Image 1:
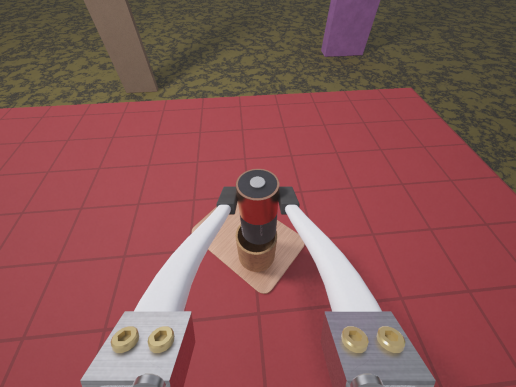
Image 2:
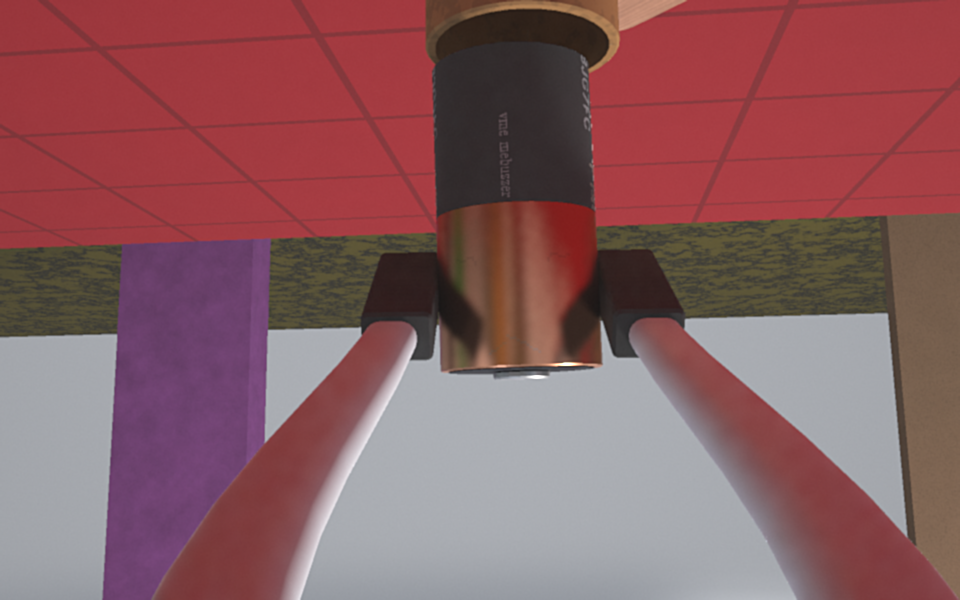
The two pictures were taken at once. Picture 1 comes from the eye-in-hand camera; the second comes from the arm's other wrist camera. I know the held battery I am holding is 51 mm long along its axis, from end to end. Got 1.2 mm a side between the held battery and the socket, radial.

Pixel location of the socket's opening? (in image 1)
(256, 234)
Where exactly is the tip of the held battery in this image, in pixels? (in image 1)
(259, 229)
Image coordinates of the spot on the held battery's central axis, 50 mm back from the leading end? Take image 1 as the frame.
(257, 183)
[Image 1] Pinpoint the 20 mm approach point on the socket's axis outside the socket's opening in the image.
(256, 220)
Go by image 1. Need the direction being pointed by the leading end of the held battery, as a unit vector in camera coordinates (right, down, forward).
[0.02, 0.66, 0.75]
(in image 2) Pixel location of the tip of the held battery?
(509, 69)
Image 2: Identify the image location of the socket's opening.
(522, 49)
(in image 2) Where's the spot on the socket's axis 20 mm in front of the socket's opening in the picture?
(524, 167)
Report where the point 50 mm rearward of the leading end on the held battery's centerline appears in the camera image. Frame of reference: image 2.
(521, 370)
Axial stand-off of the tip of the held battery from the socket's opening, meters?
0.0019 m
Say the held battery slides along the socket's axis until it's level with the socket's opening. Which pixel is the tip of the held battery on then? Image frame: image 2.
(509, 58)
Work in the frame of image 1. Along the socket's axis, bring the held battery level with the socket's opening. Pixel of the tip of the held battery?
(259, 230)
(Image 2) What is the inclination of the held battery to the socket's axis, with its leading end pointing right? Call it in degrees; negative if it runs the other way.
-1
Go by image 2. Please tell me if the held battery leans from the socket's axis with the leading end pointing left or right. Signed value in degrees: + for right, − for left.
-1
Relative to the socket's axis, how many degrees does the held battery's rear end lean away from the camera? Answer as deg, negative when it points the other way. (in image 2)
4
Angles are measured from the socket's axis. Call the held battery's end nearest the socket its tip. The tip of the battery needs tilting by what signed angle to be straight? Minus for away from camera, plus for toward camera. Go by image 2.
-4°
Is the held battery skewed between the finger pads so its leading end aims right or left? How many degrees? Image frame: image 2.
left, 1°
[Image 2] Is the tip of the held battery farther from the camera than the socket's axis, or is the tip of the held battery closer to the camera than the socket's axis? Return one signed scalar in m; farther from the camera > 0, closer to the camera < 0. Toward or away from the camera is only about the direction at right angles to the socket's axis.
0.0033
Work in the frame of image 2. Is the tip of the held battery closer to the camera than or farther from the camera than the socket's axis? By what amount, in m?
farther, 0.0033 m
